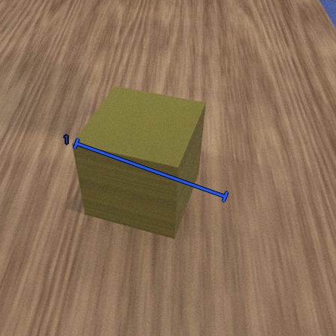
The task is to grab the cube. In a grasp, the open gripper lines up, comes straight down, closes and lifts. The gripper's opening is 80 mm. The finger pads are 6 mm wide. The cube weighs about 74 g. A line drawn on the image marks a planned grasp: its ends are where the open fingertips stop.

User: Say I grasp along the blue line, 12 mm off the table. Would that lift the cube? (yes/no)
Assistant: yes
